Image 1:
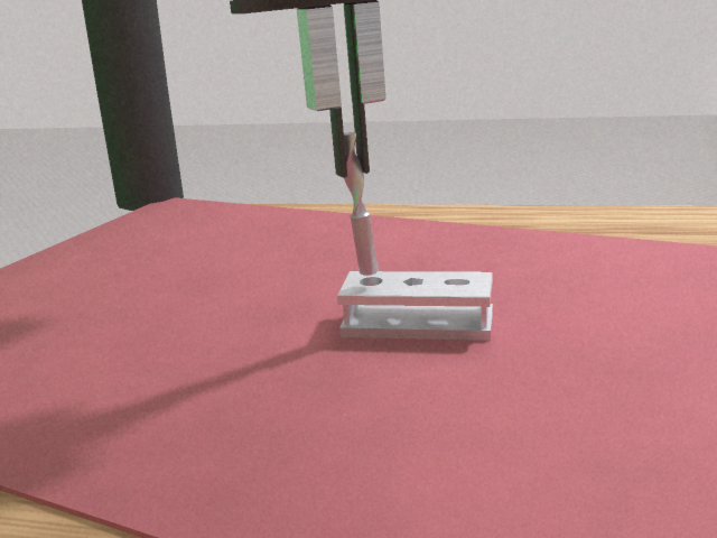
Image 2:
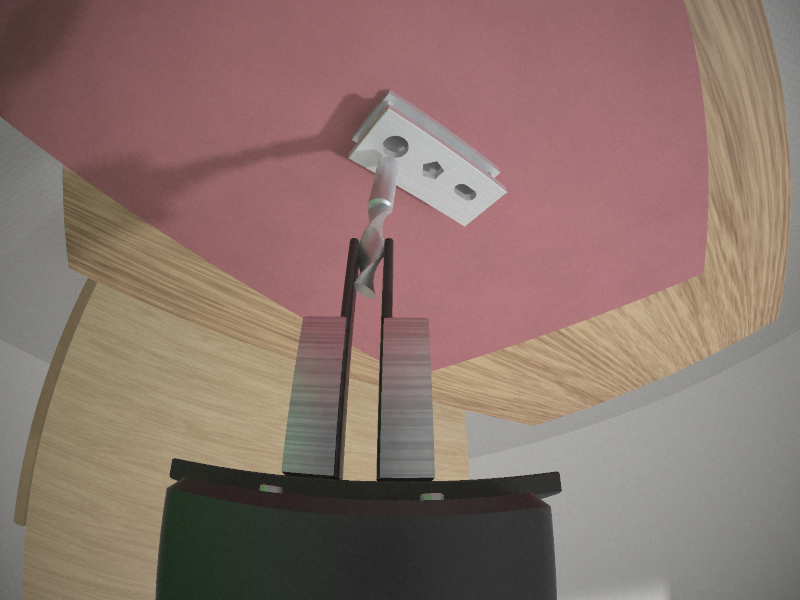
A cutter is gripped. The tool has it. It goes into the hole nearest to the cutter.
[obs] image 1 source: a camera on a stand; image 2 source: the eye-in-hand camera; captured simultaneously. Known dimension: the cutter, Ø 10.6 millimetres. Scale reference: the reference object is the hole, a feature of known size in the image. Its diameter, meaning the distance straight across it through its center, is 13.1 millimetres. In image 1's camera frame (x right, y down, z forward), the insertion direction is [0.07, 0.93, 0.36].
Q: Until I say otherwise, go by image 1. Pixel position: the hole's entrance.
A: [371, 281]
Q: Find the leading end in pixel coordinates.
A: [369, 272]
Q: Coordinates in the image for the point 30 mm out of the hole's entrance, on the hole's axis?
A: [367, 230]
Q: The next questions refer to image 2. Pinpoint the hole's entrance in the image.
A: [395, 146]
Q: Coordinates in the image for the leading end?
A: [388, 164]
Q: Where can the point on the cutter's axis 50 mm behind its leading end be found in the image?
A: [375, 234]
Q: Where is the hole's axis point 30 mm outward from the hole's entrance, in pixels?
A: [395, 182]
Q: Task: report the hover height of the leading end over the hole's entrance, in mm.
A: 7.7 mm
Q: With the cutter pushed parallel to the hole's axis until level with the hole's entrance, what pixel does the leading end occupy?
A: [388, 156]
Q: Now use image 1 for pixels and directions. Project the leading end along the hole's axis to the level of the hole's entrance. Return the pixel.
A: [370, 285]
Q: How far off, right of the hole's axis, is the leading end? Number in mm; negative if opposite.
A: -0.7
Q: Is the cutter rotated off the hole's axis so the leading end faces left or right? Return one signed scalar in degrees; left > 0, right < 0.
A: -5
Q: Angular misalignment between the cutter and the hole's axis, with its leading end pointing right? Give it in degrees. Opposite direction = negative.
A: 5
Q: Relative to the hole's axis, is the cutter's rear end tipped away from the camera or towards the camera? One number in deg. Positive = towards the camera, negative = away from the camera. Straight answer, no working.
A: 1
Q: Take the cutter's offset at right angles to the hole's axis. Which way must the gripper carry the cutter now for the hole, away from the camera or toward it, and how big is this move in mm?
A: Away from the camera, 6.4 mm.
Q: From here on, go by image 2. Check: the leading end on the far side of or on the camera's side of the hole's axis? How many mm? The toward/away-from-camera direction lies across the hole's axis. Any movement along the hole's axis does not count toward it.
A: Far side, 5.6 mm
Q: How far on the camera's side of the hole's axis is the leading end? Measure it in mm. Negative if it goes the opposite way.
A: -5.6
